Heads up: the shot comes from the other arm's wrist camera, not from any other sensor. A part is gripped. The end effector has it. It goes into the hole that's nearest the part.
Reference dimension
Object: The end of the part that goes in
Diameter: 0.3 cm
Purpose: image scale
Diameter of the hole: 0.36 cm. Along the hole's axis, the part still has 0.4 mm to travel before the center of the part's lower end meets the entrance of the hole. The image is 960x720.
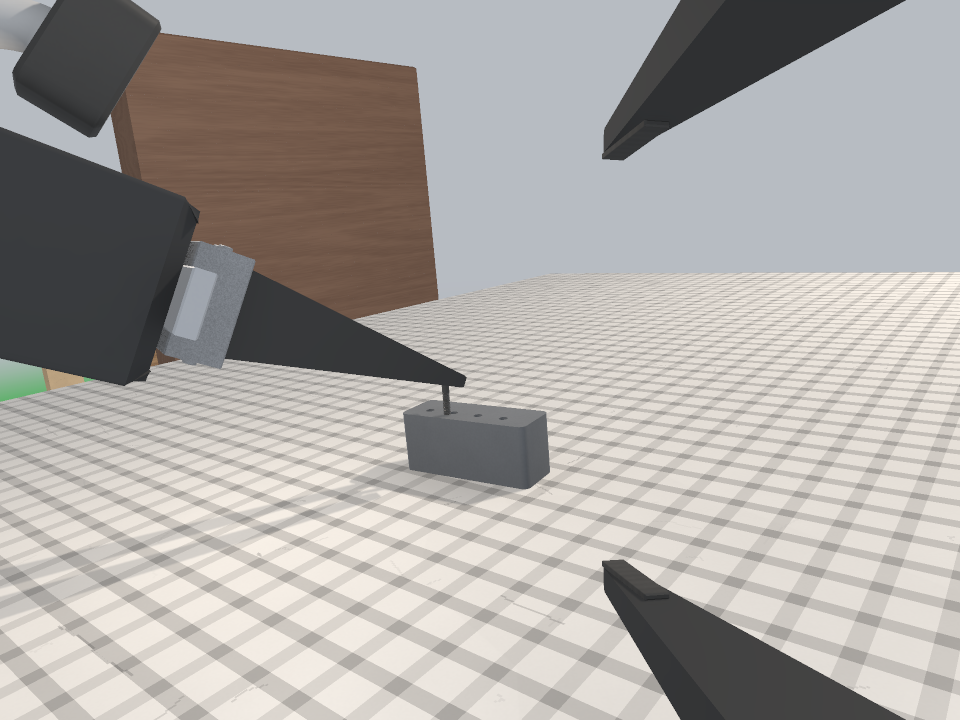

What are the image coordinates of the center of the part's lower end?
(447, 414)

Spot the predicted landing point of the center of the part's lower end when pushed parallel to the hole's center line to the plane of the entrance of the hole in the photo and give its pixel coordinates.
(447, 415)

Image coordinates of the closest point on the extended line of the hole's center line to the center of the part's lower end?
(453, 411)

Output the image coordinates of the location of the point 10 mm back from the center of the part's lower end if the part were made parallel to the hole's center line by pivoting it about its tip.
(445, 390)

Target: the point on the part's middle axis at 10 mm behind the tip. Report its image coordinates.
(445, 389)

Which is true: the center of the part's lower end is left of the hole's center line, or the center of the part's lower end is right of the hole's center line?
Left

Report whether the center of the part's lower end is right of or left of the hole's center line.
Left

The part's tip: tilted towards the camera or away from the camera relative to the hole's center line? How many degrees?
Hard to tell from this view: probably between 13.0° towards and 16.0° away. I'd look again from closer, or from another side.

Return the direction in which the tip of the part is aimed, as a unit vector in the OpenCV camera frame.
[0.06, 0.98, 0.18]

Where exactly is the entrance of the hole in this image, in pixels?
(453, 412)

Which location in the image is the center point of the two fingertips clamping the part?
(454, 378)

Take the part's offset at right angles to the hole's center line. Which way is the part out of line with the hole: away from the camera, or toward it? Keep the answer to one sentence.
It is out of line toward the camera.

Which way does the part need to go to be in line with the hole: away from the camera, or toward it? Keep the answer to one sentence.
It needs to go away from the camera.
